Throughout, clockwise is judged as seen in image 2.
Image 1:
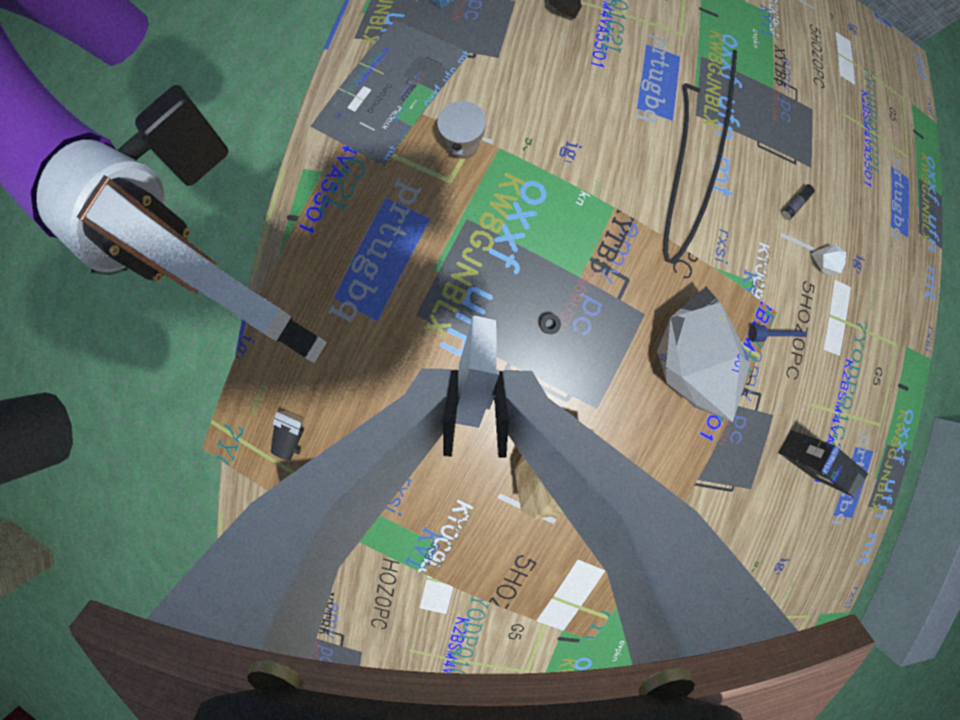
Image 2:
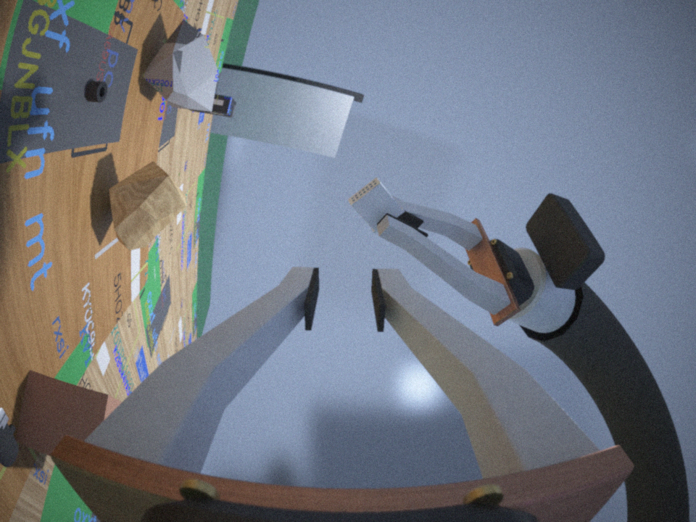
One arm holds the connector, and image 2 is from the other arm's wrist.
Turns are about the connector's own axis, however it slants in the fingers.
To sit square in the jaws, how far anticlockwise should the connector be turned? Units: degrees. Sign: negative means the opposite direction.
-13
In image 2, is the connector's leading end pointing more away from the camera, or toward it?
Toward
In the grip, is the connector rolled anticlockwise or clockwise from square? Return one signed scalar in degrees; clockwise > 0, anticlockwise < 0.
-13
